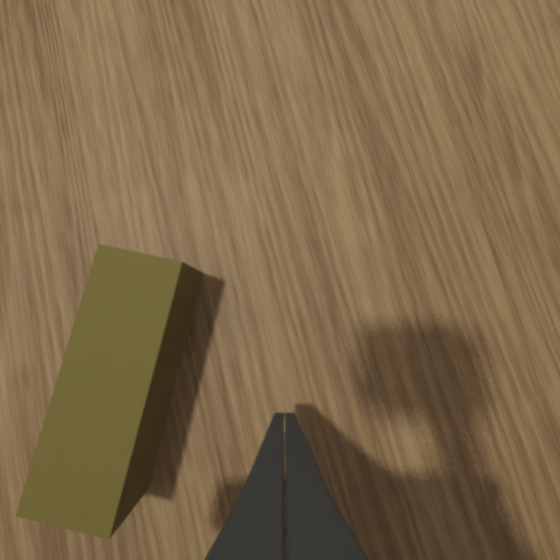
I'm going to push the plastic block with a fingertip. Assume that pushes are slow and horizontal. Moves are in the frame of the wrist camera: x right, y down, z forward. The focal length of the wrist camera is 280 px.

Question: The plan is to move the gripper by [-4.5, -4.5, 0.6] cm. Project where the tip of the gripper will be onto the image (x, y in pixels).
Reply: [145, 268]

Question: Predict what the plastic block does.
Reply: It slides, and turns counterclockwise by about 20° (seen from above).
